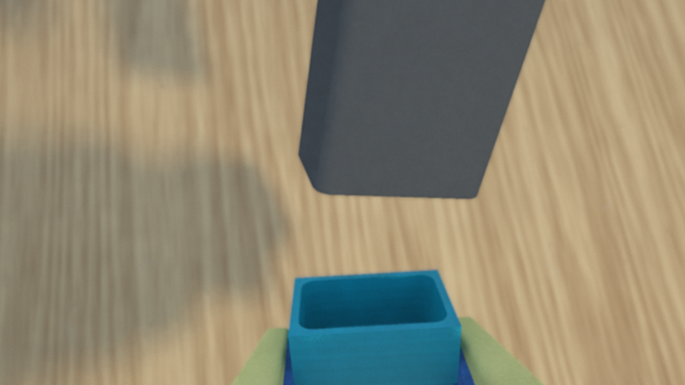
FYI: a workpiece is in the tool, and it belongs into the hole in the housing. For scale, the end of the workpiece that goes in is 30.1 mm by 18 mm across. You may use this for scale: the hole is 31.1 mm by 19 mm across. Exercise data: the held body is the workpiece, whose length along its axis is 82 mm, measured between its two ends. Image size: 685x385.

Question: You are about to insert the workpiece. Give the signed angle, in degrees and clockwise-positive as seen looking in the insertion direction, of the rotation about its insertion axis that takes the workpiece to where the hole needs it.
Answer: +13°
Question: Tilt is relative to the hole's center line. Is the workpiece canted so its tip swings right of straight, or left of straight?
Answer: Left
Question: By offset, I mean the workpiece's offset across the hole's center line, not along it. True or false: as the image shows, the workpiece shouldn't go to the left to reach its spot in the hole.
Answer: False
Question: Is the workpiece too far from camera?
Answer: No
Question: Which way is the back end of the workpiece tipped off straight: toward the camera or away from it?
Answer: The back end is tipped toward the camera.
